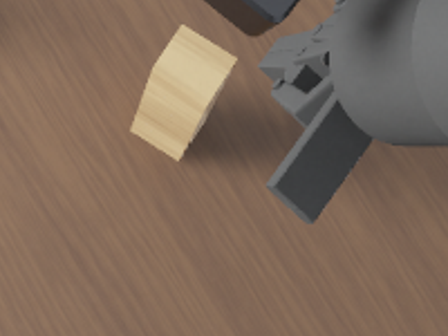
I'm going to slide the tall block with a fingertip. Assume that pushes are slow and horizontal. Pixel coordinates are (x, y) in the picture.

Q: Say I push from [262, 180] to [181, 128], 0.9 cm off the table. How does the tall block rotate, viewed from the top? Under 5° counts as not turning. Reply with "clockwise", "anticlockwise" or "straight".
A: straight
